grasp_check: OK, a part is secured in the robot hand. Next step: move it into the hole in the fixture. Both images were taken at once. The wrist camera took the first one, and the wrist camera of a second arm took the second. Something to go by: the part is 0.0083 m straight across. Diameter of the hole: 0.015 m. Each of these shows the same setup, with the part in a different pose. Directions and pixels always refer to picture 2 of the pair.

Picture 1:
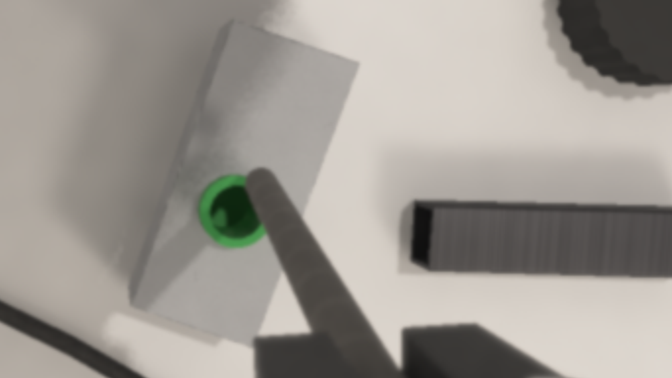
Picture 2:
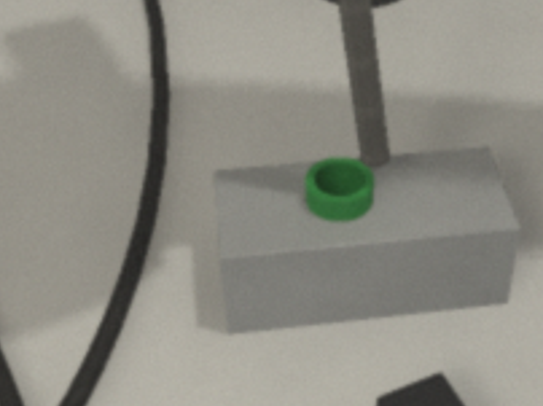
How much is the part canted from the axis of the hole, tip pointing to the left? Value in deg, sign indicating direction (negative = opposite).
-7
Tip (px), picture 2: [375, 158]

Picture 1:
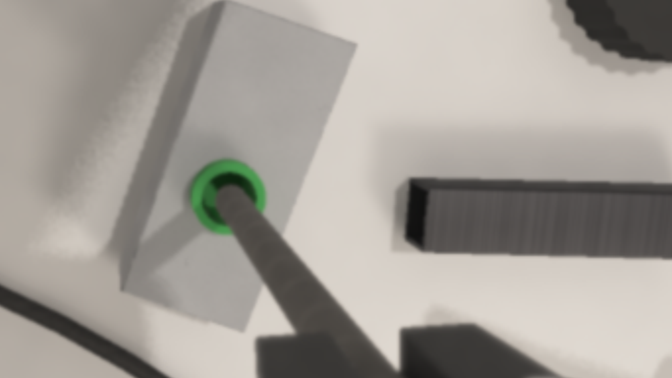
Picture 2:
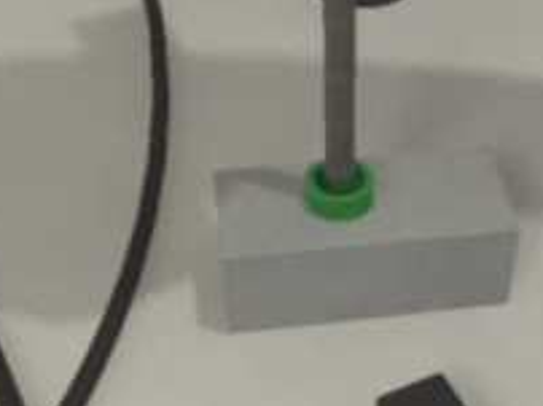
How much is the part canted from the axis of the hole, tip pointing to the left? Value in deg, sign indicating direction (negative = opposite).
0
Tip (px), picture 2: [339, 171]

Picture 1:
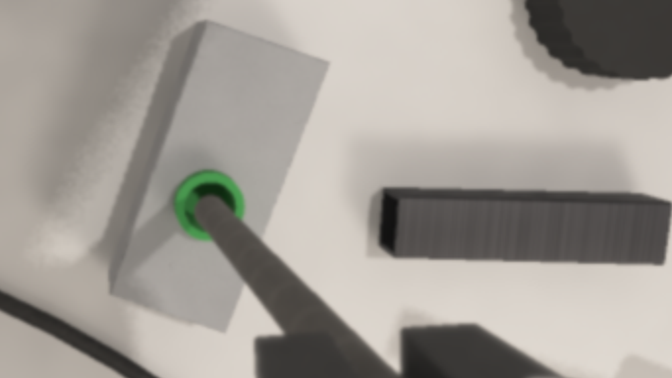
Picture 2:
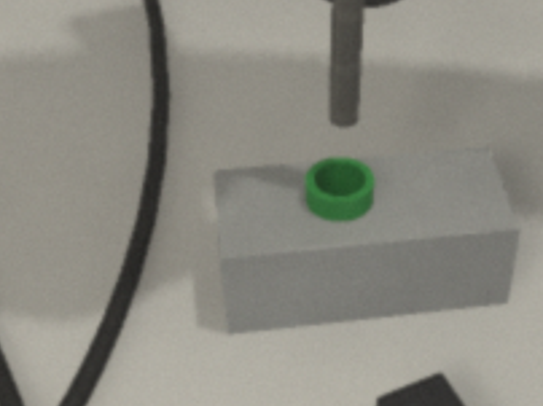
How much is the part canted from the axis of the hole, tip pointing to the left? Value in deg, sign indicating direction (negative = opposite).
2
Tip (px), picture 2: [343, 118]

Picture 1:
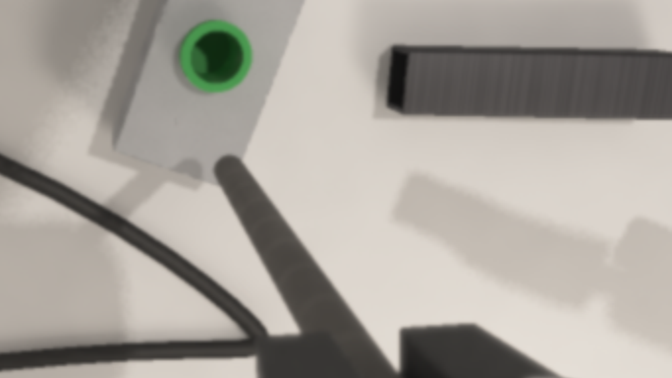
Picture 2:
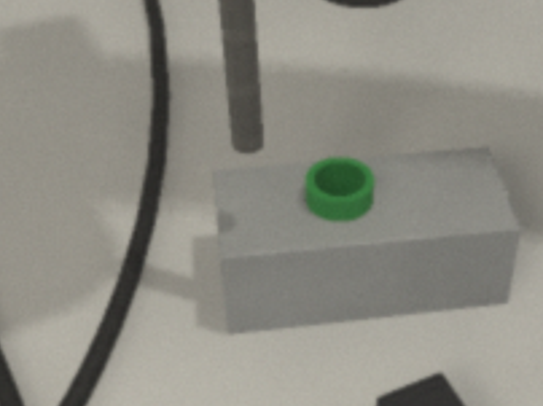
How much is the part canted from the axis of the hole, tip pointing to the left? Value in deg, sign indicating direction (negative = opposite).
0
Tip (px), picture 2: [248, 143]

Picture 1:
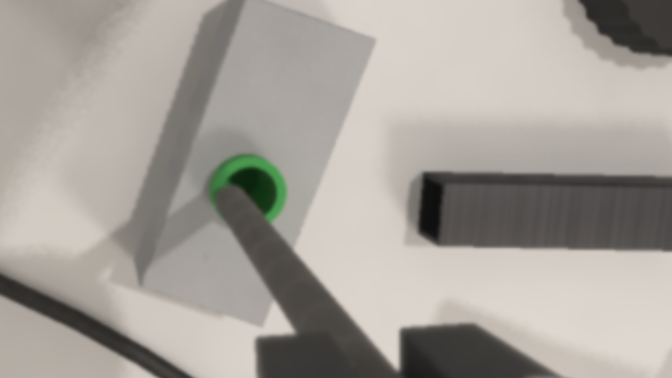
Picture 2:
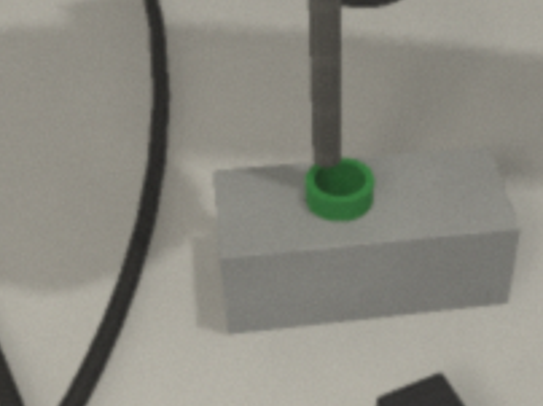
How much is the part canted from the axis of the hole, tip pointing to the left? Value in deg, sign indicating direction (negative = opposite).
0
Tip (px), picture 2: [327, 158]

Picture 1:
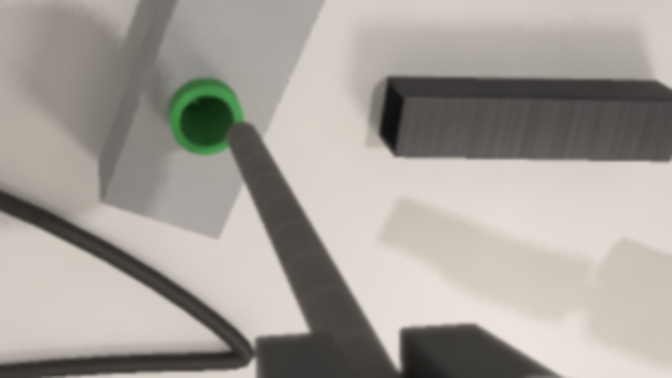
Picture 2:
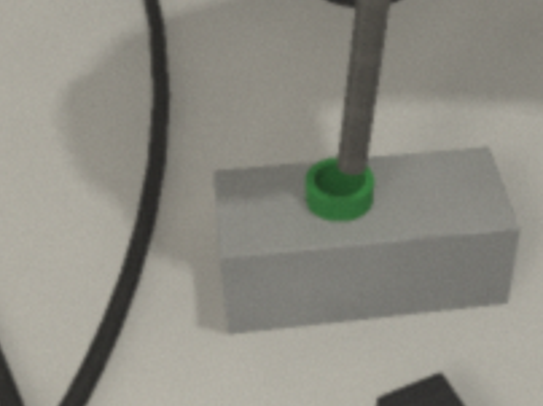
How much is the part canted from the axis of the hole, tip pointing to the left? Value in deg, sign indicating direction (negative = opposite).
6
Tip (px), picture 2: [351, 165]
